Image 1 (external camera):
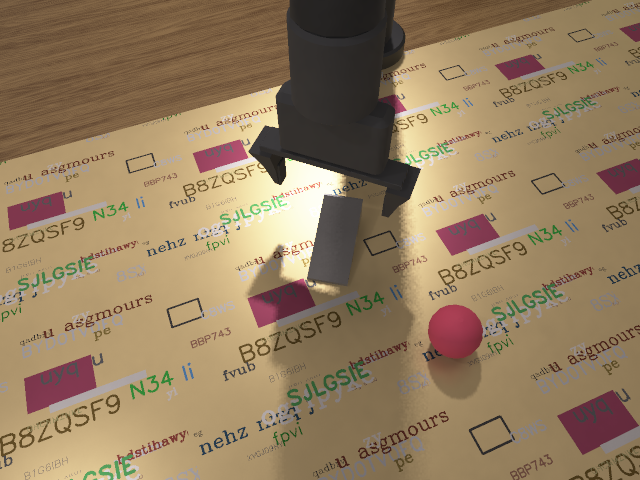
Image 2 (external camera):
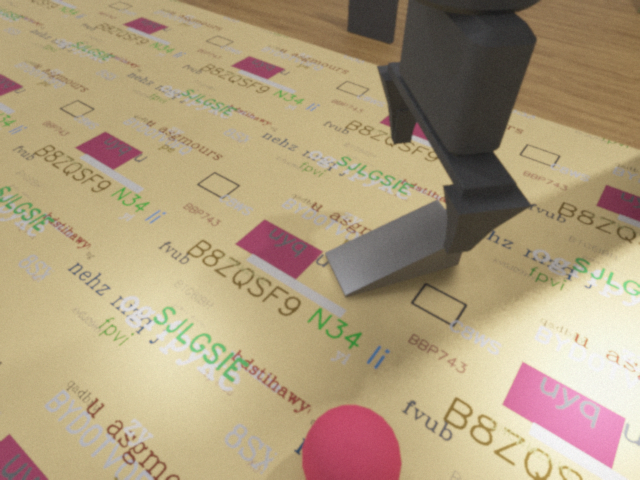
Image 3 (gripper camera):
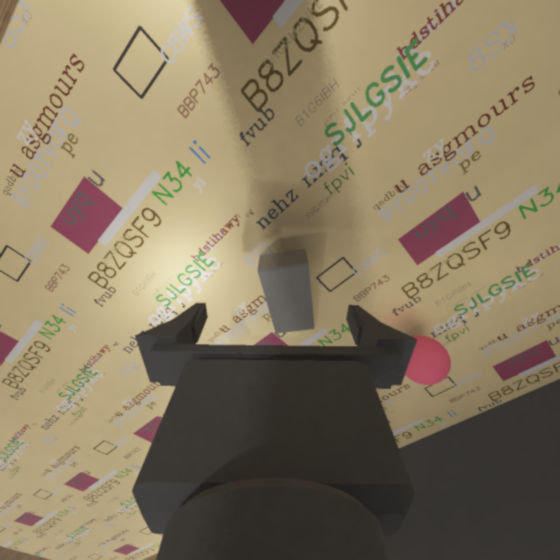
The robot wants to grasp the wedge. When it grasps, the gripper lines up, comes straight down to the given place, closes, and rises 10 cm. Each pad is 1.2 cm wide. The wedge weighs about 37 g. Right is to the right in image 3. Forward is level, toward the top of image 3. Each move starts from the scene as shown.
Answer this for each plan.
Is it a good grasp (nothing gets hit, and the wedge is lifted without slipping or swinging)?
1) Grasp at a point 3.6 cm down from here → Yes
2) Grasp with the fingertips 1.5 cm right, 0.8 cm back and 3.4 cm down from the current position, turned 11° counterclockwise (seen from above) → Yes
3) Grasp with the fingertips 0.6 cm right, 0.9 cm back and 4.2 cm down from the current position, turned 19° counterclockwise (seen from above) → Yes
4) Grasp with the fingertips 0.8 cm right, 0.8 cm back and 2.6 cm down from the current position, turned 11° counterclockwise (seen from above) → No
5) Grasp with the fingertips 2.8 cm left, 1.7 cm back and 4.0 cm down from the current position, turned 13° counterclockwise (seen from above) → No
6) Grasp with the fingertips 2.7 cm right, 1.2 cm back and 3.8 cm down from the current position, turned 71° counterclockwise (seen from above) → No
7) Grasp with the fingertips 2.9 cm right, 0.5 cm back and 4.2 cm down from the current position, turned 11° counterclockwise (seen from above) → Yes
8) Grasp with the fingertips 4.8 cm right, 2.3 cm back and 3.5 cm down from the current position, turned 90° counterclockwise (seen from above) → No
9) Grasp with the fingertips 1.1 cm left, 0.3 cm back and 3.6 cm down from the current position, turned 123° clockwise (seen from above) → No
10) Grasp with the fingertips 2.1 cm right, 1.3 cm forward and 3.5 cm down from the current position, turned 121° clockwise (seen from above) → No
